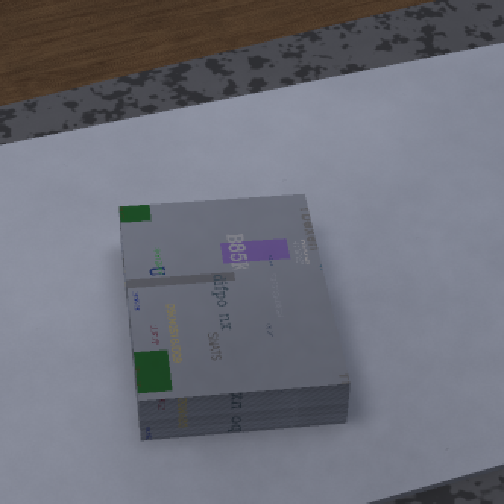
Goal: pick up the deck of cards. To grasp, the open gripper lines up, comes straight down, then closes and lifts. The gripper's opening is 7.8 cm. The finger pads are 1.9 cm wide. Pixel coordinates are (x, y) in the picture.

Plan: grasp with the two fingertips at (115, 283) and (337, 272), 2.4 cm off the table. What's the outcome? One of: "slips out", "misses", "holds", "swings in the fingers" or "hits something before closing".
misses
